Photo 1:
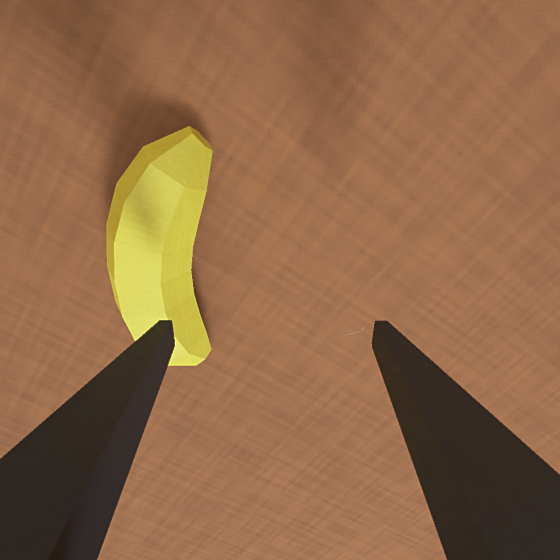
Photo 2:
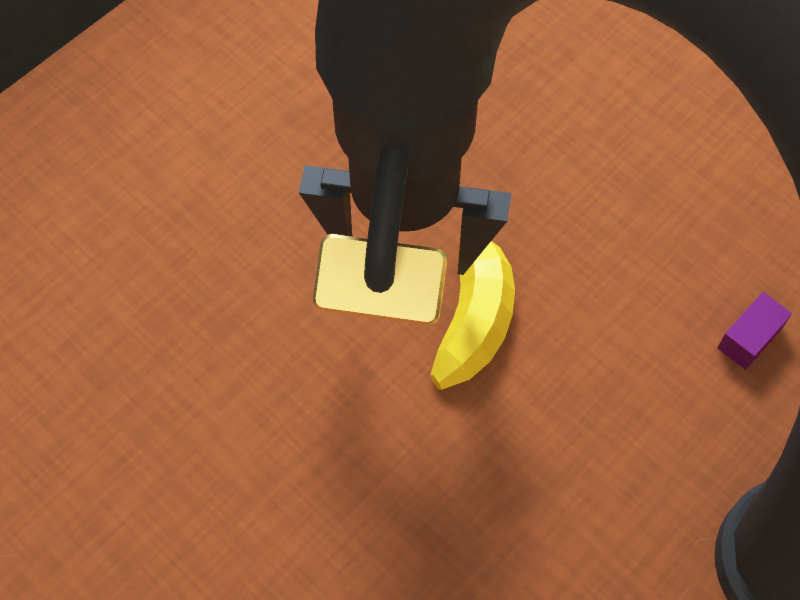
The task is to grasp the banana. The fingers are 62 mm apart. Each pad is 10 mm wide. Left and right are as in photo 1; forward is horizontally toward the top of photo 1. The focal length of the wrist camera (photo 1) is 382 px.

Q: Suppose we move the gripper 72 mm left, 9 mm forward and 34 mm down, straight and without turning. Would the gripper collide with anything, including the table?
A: Yes

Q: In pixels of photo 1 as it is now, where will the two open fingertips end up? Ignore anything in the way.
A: (1, 262) and (165, 263)

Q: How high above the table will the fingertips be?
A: 19 mm

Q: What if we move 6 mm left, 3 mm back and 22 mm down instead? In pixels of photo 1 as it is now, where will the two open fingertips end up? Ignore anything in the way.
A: (173, 306) and (343, 307)

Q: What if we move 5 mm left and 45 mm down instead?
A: (188, 271) and (337, 272)

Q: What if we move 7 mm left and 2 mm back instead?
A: (150, 338) and (348, 338)

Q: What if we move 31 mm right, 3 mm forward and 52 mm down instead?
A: (273, 258) and (417, 259)

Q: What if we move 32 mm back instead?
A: (184, 410) and (363, 409)
